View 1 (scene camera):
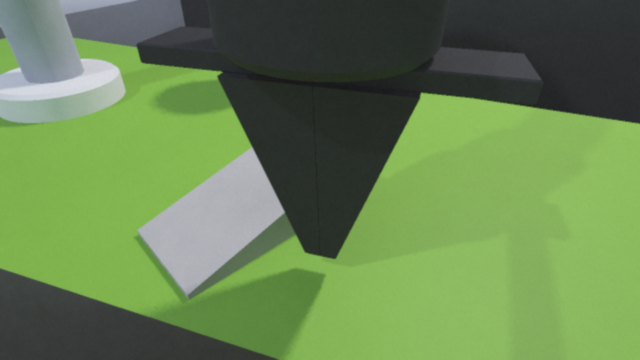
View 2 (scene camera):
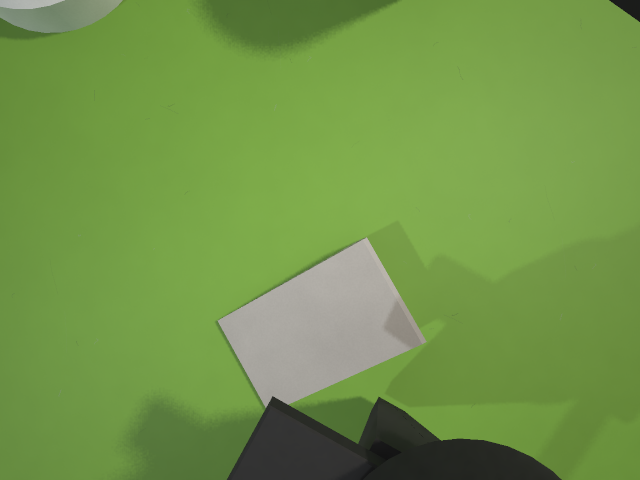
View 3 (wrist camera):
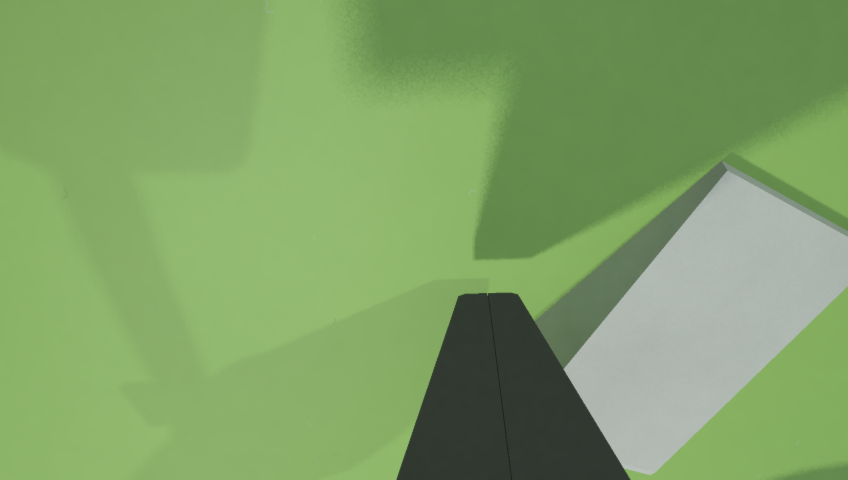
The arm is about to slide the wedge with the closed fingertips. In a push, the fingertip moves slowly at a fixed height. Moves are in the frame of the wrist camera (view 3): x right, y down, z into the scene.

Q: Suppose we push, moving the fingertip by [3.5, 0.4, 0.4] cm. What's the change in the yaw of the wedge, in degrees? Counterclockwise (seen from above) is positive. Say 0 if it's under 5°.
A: -21

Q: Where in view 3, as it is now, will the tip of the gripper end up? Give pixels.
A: [636, 315]
